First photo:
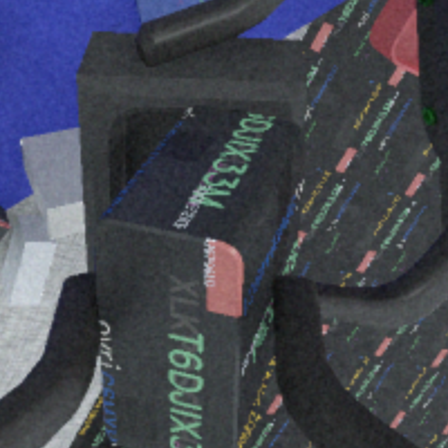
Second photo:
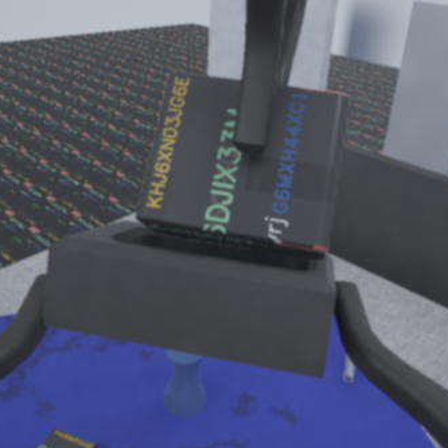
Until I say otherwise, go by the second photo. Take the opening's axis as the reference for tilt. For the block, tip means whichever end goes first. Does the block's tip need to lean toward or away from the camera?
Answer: It needs to lean away from the camera.
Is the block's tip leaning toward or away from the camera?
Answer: It's leaning toward the camera.
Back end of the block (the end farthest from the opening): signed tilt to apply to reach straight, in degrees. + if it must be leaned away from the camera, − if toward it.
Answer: -17°
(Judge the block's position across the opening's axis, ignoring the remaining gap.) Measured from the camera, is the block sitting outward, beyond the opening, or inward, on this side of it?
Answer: Inward
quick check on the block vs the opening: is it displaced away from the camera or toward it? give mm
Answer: toward the camera, 10.4 mm
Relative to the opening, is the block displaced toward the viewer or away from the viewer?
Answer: Toward the viewer
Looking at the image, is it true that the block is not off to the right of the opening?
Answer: No
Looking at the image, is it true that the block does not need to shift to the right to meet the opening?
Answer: Yes
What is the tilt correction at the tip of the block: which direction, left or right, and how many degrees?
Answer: Right, 3°
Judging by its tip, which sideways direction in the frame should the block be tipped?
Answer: Right
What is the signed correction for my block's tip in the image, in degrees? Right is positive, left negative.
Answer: 3°
